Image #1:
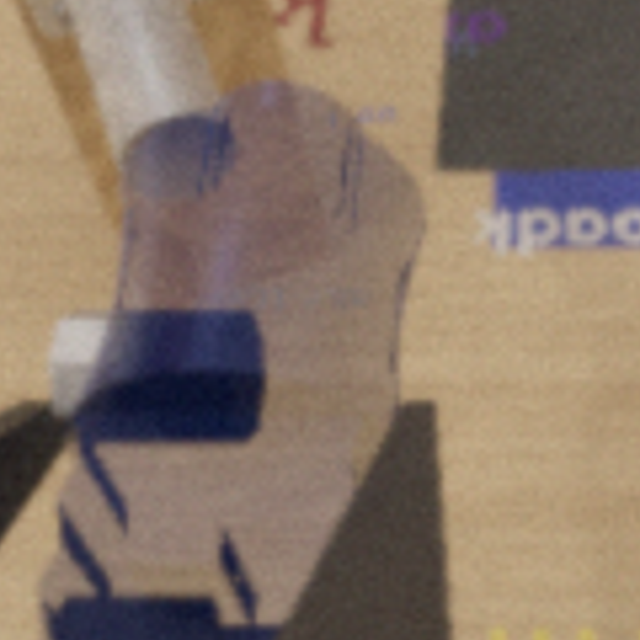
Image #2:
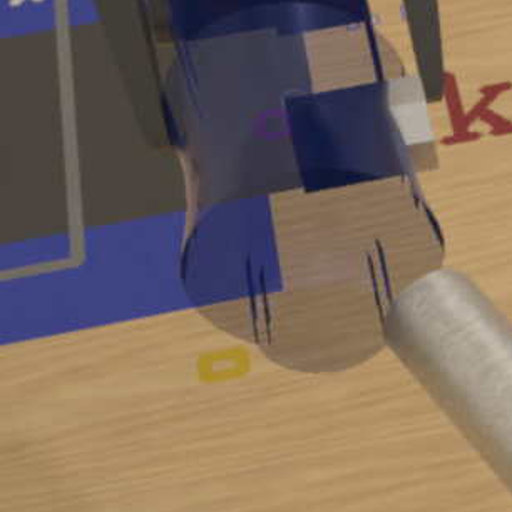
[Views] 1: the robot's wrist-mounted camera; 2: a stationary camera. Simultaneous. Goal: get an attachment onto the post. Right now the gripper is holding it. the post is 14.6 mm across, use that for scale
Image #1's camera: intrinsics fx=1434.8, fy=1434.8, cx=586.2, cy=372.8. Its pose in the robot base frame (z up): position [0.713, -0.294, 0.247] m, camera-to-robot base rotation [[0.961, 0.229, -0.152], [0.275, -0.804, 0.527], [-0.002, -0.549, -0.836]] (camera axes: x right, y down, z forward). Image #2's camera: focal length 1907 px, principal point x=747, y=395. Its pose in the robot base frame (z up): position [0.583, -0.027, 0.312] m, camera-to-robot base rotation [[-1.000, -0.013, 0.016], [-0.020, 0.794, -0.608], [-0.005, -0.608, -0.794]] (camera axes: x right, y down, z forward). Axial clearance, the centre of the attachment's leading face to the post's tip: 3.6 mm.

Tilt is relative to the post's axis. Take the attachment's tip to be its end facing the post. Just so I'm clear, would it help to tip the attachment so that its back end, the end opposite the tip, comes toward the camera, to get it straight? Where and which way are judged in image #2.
Yes
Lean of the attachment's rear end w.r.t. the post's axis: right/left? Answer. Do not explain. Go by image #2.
Right
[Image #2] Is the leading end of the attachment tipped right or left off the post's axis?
Left
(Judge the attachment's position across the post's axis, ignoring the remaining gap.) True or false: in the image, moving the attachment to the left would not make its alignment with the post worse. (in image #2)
False
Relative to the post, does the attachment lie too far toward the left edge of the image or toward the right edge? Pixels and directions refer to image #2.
It lies too far toward the left edge.
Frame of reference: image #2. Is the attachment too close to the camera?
Yes.
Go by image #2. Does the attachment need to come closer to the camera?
No.
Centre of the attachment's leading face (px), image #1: x=288, y=132
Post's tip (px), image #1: x=179, y=158
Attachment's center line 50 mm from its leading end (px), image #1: x=234, y=492
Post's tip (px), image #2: x=429, y=311
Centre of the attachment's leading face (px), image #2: x=326, y=329
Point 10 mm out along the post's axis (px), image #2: x=391, y=268
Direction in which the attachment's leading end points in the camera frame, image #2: [0.26, 0.76, -0.60]
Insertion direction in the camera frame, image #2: [0.61, 0.63, -0.49]
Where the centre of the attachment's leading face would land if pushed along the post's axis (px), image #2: x=339, y=345
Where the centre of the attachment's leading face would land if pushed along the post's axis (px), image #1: x=280, y=112
